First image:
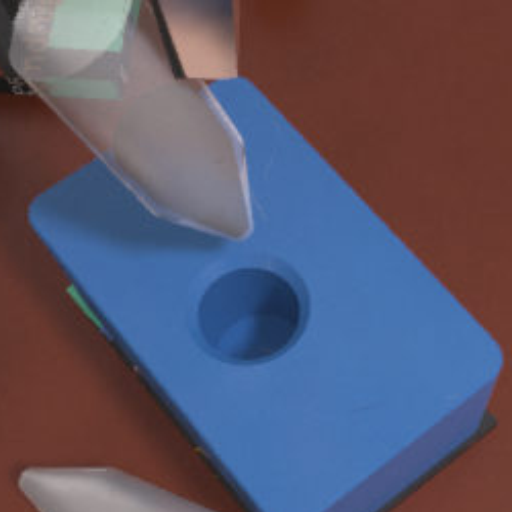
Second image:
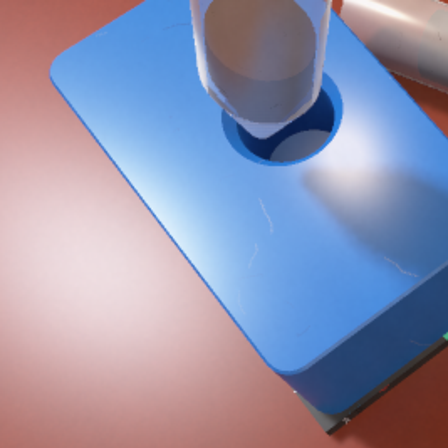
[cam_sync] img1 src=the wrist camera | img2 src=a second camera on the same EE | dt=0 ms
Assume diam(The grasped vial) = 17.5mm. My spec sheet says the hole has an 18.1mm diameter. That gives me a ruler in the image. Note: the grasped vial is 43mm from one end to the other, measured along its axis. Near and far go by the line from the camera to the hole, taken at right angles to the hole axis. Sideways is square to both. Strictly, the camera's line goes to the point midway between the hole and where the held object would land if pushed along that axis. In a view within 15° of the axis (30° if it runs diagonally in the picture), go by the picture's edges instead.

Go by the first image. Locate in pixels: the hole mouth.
(247, 307)

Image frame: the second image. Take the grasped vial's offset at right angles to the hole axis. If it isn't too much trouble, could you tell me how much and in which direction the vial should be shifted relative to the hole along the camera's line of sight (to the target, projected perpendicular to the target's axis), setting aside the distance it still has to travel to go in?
8.0 mm away from the camera

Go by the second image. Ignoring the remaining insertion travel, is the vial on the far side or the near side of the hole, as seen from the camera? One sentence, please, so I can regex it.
It is on the near side.

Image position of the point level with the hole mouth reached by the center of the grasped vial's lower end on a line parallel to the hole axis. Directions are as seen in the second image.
(278, 157)

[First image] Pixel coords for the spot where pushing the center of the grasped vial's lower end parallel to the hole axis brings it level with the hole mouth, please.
(249, 261)

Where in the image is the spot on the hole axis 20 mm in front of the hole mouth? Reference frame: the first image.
(227, 241)

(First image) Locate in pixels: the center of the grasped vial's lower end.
(241, 230)

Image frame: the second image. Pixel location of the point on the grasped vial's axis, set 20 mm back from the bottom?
(261, 52)

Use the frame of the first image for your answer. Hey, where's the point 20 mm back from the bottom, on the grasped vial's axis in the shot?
(176, 149)

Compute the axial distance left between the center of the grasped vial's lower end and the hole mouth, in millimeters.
9.3 mm

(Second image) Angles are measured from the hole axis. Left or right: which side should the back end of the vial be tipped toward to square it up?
Left

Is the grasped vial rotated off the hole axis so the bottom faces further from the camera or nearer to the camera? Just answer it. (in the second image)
Further

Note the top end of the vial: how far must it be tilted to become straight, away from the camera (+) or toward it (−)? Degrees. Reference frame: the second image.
11°

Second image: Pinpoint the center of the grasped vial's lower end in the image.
(260, 126)

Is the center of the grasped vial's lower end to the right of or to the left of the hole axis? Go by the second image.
Left

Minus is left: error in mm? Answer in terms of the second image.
-4.5 mm

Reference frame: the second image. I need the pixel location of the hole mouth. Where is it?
(282, 112)

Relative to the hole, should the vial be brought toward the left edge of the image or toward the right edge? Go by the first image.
It should be brought toward the left edge.

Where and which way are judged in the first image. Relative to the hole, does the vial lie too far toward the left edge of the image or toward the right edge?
It lies too far toward the right edge.
